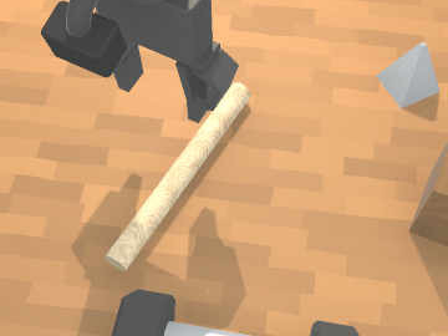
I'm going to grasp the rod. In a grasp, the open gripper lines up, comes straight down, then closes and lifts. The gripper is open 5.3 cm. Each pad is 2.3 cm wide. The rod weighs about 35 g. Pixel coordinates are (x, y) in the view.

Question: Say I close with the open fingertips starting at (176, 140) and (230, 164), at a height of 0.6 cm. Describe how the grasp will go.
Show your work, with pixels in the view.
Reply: Way in: clear.
The fingers overlap it by 1.4 cm from their tips.
Width at the pads: 2.0 cm
Once gripped, the pads press on it head-on.
Weight: about 35 g
Center of mass: (182, 171), 2.8 cm horizontally from the middle of where it's gripped
The pads can hold that.
Answer: It's held firmly, and lifts cleanly.
